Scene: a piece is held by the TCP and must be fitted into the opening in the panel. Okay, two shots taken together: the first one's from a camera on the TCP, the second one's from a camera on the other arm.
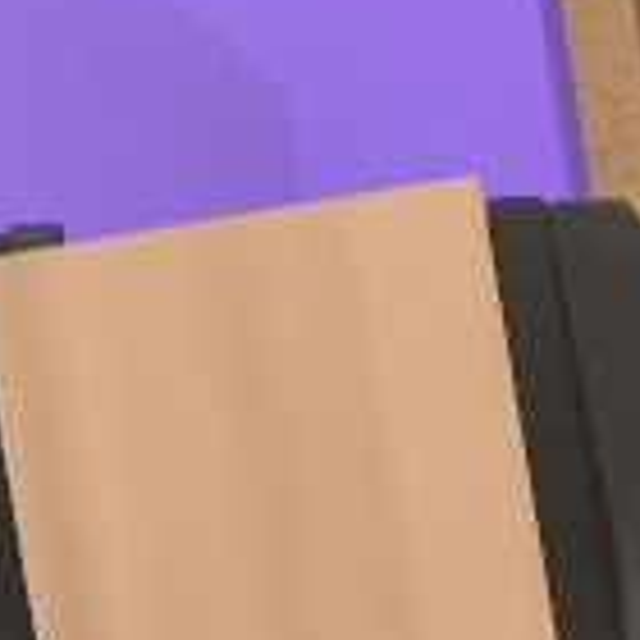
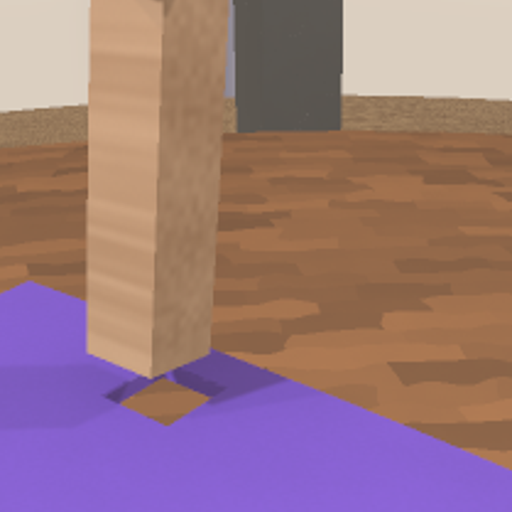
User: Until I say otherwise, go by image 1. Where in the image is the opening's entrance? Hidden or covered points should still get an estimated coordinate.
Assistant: x=338, y=332
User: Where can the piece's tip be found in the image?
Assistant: x=300, y=314
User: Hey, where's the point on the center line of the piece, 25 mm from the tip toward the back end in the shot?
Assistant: x=294, y=340
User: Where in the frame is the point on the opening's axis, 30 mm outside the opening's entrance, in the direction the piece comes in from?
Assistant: x=262, y=384
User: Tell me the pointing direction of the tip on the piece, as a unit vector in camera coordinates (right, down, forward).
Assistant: [0.06, -0.04, 1.00]
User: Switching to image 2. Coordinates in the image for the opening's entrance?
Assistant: x=164, y=391
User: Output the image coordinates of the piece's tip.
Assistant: x=148, y=353
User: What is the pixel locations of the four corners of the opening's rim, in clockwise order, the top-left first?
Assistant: x=103, y=395, x=161, y=361, x=225, y=387, x=167, y=425
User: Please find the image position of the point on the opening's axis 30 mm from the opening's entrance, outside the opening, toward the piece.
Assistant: x=154, y=200
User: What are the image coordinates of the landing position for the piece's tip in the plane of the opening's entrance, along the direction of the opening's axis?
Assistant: x=150, y=390
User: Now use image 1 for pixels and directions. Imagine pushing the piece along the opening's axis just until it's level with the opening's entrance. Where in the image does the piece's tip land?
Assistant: x=315, y=306
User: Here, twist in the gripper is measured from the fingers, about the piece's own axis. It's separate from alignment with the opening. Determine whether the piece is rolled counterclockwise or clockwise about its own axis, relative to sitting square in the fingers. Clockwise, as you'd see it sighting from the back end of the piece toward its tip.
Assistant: counterclockwise
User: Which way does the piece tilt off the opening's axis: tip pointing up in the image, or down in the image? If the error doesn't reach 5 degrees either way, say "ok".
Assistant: ok
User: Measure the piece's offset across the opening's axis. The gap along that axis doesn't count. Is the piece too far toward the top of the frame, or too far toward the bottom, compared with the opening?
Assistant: Too far toward the top
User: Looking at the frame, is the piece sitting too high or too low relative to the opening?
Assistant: Too high
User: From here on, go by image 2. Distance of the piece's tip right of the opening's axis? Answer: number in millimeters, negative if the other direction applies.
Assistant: -2.0
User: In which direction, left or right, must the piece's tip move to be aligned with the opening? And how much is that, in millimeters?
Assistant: 2.0 mm right
